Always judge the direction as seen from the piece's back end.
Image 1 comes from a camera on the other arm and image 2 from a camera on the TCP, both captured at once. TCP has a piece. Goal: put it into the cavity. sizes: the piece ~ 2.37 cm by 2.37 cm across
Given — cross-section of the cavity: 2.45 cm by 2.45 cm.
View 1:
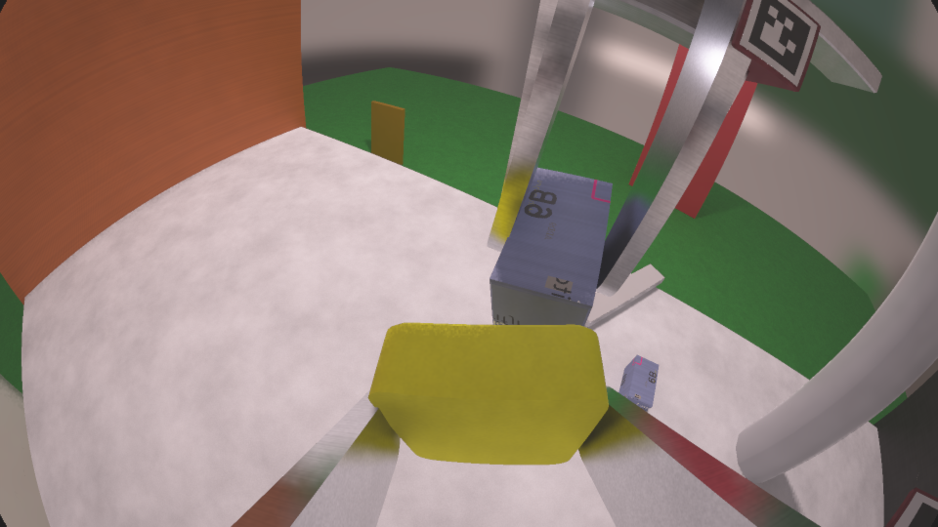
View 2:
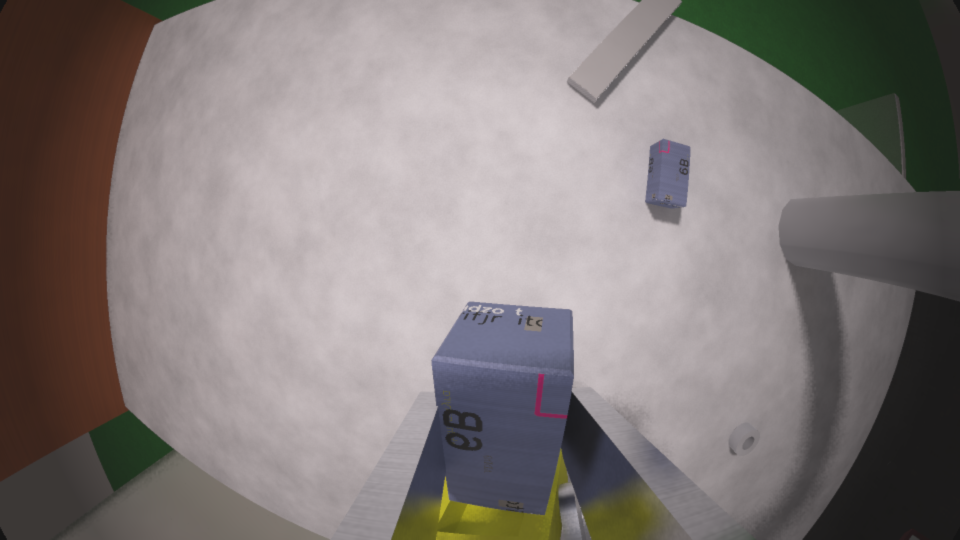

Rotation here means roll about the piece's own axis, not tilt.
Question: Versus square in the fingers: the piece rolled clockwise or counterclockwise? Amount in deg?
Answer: clockwise, 13.1°
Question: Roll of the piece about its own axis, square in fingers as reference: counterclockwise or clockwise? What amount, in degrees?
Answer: clockwise, 13.1°
